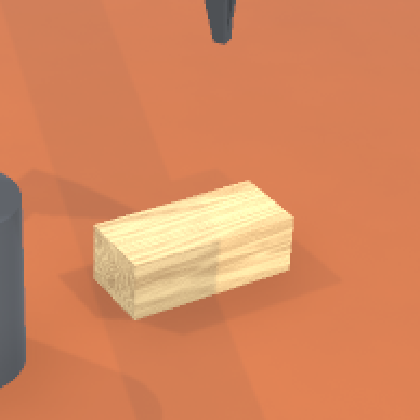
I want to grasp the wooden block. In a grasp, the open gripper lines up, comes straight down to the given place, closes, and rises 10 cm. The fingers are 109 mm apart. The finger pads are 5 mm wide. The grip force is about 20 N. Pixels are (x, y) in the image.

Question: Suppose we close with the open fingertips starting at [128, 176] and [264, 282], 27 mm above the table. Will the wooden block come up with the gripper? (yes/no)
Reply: yes
